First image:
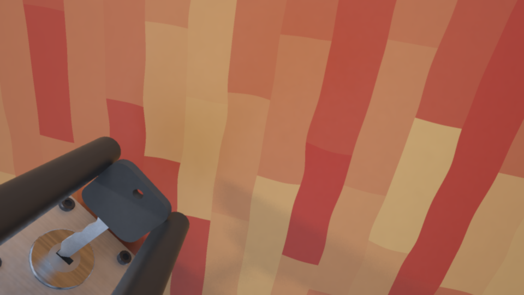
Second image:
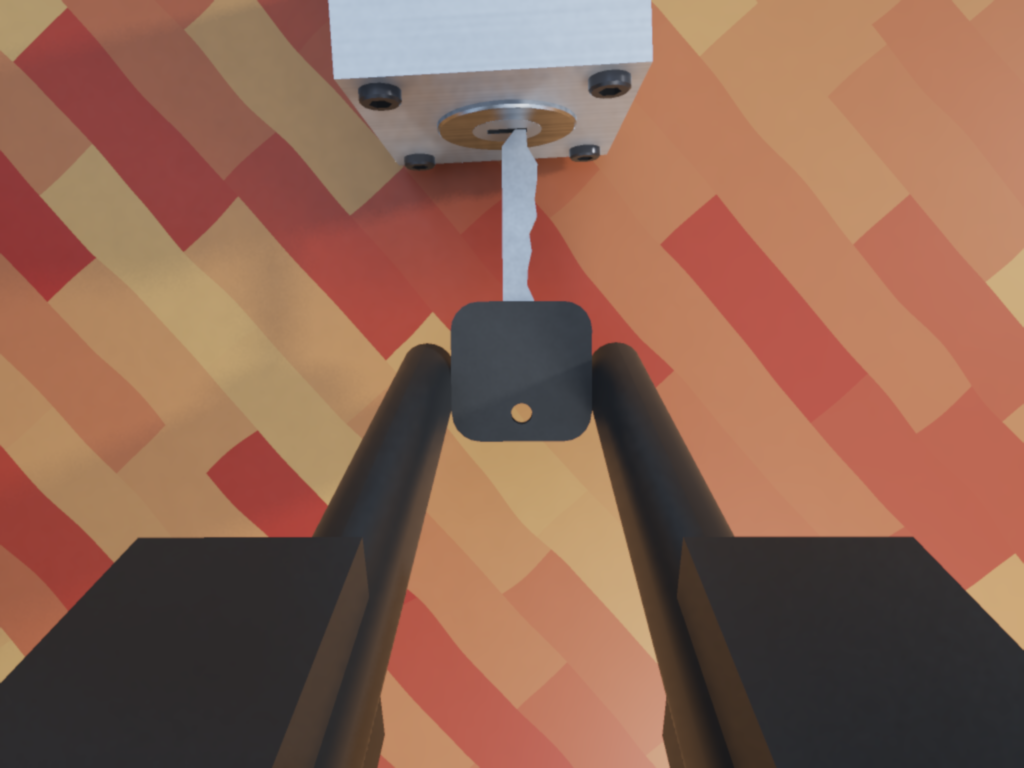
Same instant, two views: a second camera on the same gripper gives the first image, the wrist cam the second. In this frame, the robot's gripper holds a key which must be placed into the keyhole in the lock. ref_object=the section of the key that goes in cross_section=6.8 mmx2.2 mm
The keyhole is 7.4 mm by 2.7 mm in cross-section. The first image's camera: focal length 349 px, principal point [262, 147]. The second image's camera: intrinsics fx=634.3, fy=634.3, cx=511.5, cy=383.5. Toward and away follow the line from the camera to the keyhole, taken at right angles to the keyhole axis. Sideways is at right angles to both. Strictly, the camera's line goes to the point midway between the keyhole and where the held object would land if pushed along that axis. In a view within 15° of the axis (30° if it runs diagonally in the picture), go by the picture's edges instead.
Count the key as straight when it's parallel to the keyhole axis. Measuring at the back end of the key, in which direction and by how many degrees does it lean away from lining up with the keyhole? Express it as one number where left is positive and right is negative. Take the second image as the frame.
+2°
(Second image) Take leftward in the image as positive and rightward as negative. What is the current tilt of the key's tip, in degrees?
-2°
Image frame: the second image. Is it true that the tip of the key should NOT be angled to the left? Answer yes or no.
no
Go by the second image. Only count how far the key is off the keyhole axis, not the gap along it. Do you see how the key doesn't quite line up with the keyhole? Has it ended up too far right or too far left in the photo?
It's ended up too far right.
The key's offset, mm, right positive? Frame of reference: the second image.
2.5 mm
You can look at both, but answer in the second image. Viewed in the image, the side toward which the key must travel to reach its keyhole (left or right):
Left
